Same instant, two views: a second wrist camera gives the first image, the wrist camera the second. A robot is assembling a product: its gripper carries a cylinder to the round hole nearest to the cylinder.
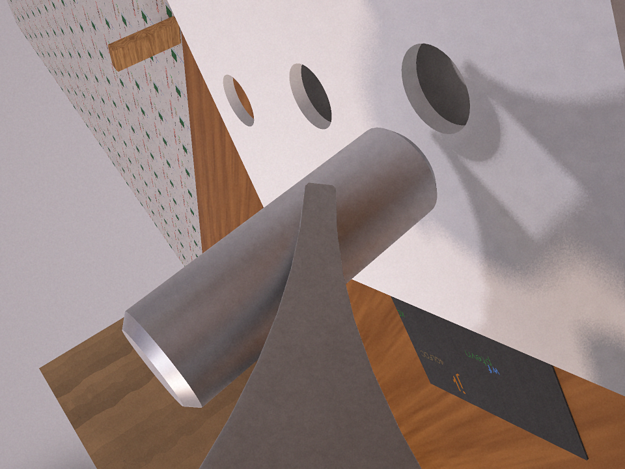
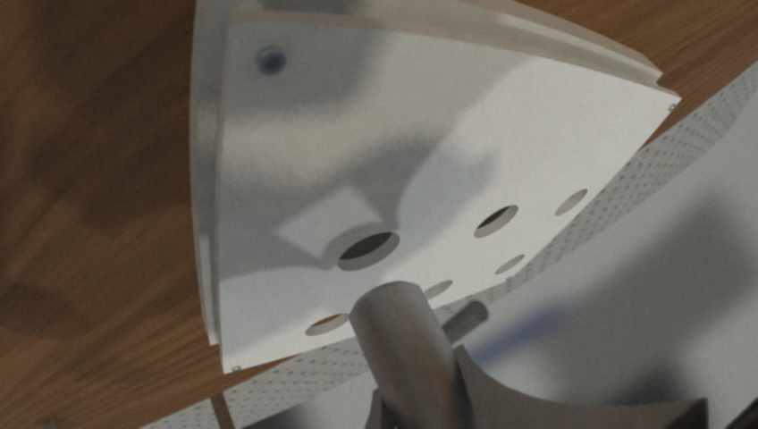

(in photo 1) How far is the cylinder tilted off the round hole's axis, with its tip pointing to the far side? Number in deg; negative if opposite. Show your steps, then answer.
If it were straight, the cylinder would be seen about 60° from end-on
It's seen about 58° from end-on
Its rear end leans 60 - 58 = 2° to the near side, so its tip points to the far side
So: 2
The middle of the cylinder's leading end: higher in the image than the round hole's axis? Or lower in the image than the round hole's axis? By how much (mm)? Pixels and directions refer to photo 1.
lower, 9.8 mm
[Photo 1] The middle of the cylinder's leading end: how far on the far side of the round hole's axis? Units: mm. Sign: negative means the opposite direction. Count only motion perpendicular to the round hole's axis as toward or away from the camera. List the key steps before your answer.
Photo 1: tip at [404, 166], round hole at [434, 90]
Photo 2: tip at [382, 298], round hole at [369, 252]
Let g be the gap along the axis, d the offset away from photo 1's camera, and s the offset downward in photo 1
s ≈ 9.8 mm
In photo 1 it looks 11.2 mm out along the axis: 0.81 g + 0.58 d - 0.03 s = 11.2
In photo 2 it looks -2.3 mm across the axis (right is positive): 0.98 d + 0.2 s = -2.3
Solving: g = 17.3 mm, d = -4.3 mm
So: -4.3
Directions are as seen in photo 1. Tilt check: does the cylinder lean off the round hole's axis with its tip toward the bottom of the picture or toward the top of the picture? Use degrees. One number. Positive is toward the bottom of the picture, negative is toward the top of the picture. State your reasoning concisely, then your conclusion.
Tip at [404, 166]
50 mm back along its center line: [192, 336]
If it were straight, that would be at [172, 309]
The difference has a component of 32.7 px toward the bottom of the picture
At about 6.22 px/mm, that's 32.7 / 6.22 = 5.3 mm
Its rear end leans asin(5.3 / 50) = 6° that way, so its tip points toward the top of the picture
So: -6
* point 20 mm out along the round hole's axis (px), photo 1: [357, 133]
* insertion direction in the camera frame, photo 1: [0.80, -0.50, 0.34]
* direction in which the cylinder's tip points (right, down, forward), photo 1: [0.73, -0.58, 0.37]
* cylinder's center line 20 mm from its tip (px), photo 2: [416, 370]
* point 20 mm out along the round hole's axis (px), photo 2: [399, 313]
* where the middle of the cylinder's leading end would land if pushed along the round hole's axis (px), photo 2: [354, 242]
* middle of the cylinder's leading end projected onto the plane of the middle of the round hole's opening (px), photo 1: [469, 126]
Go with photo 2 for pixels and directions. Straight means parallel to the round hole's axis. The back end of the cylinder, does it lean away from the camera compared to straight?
No
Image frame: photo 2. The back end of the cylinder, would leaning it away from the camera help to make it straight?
Yes
